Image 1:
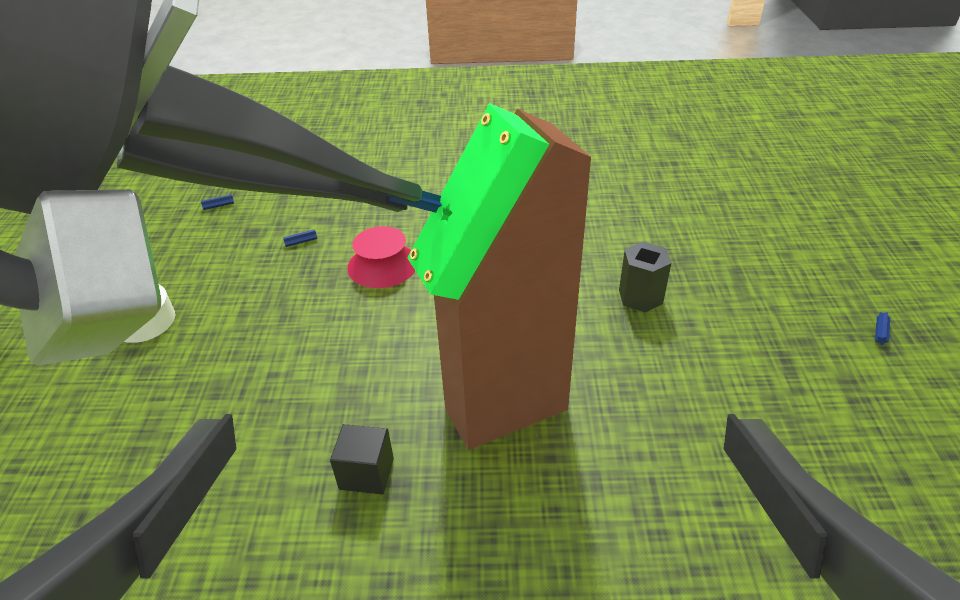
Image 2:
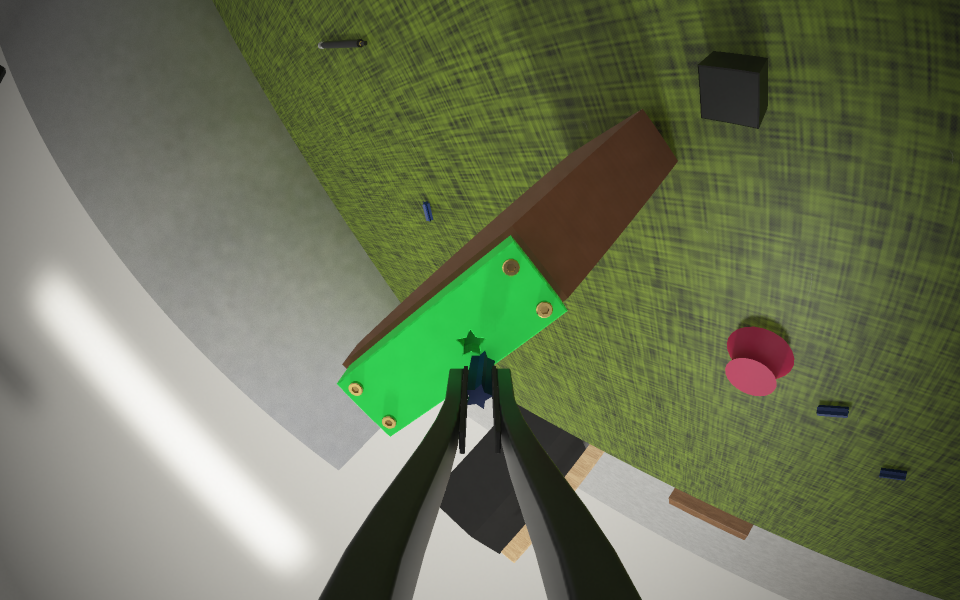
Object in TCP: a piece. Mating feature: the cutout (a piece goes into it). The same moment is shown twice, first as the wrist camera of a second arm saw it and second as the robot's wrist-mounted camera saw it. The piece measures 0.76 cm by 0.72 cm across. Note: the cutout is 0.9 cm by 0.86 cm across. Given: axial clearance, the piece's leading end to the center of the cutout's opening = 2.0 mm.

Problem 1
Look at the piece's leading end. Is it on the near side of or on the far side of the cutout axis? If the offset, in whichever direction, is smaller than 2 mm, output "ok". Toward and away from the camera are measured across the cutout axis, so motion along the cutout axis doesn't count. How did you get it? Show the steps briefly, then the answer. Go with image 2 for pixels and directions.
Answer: Image 2: tip at (482,361), cutout at (471,343)
Image 1: tip at (437,203), cutout at (445,213)
Let g be the gap along the axis, d the offset away from image 2's camera, and s the offset to the right in image 2
s ≈ 3.8 mm
In image 2 it looks 5.4 mm out along the axis: 0.39 g + 0.92 d - 0.04 s = 5.4
In image 1 it looks 4.8 mm out along the axis: 0.83 g + 0.24 d + 0.5 s = 4.8
Solving: g = 2.0 mm, d = 5.2 mm
Answer: Far side

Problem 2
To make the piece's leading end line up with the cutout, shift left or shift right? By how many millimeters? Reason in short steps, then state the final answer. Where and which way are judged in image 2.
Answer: Tip at (482,361), cutout at (471,343)
Gap along the axis ≈ 2.0 mm
Pushed straight in, it lands at (482,358)
Its miss has a component of 12.0 px right
Scale that way ≈ 3.11 px/mm
Offset = 12.0 / 3.11 = 3.9 mm
Answer: Left, 3.9 mm

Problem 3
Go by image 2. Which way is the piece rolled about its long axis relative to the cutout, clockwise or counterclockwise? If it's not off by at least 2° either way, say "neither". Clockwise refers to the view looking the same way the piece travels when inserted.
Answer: Clockwise

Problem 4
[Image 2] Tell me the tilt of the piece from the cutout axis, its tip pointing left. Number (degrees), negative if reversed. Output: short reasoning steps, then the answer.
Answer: Tip at (482,361)
20 mm back along its center line: (478,389)
If it were straight, that would be at (481,392)
The difference has a component of 3.0 px left
At about 3.66 px/mm, that's 3.0 / 3.66 = 0.8 mm
Its back end leans asin(0.8 / 20) = 2° that way, so its tip points right
Answer: -2
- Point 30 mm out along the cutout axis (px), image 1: (385,196)
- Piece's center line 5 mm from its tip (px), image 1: (427,201)
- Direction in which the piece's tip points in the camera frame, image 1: [0.75, 0.12, 0.66]
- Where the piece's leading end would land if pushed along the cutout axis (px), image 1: (440,204)
